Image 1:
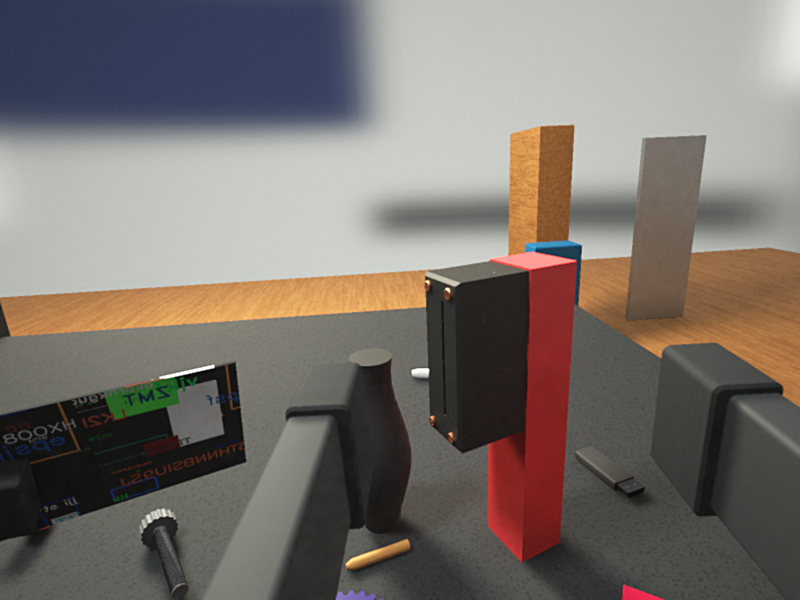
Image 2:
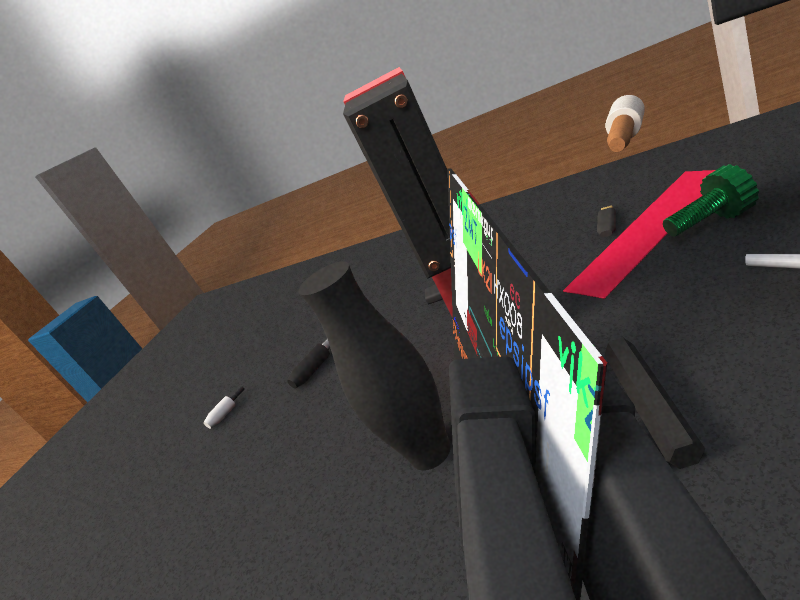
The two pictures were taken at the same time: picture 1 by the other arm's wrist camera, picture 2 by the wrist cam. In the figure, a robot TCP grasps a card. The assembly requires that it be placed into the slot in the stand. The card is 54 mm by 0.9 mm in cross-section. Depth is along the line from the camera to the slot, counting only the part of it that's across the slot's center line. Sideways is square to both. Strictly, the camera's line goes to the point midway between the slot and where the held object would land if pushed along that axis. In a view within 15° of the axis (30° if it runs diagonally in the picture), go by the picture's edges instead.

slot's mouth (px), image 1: (443, 360)
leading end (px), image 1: (241, 416)
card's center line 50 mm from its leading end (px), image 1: (75, 462)
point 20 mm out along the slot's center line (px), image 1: (403, 371)
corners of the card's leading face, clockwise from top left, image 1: (235, 363), (236, 365), (246, 460), (245, 458)
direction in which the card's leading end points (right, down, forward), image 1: [0.87, -0.17, 0.45]
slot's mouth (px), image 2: (421, 183)
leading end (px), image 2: (452, 271)
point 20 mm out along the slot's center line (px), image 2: (426, 196)
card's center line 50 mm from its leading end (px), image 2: (501, 380)
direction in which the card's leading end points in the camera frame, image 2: [-0.09, -0.43, 0.90]
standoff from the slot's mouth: 85.6 mm
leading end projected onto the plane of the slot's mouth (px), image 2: (421, 186)
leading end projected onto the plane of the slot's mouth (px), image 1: (443, 362)
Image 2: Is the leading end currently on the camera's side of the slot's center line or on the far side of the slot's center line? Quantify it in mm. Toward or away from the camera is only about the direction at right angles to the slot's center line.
far side, 1.3 mm
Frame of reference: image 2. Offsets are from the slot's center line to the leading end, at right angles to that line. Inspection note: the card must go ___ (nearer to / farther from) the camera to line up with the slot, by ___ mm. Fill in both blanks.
Nearer to, 1.3 mm
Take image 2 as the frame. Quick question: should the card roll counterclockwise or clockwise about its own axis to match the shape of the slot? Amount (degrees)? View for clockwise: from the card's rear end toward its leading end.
counterclockwise, 21.6°
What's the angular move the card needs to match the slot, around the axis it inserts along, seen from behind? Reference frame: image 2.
21.6 degrees counterclockwise
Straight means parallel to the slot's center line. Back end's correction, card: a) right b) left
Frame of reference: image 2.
b
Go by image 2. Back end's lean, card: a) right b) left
a
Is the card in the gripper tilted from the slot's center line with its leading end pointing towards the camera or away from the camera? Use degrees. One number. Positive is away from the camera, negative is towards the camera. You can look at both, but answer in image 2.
0.2
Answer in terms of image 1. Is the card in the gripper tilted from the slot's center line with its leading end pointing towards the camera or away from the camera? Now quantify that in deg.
away, 1.6°
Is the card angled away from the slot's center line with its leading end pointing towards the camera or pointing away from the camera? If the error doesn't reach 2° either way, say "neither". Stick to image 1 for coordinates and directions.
neither
